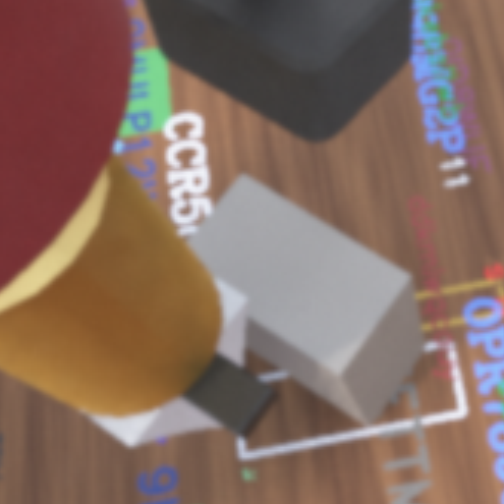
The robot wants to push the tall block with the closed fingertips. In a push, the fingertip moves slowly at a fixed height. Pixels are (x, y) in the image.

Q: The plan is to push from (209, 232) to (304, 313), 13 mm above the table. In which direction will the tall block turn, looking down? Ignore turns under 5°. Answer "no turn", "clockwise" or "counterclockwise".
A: no turn
